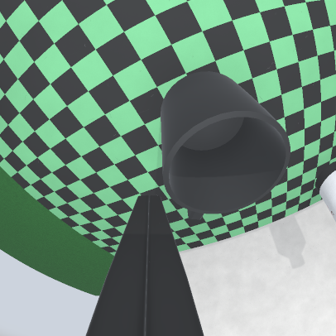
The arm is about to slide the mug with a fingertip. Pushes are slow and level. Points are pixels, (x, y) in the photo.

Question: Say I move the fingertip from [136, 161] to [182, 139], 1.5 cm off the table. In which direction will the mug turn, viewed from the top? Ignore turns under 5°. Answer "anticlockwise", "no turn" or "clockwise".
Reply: no turn
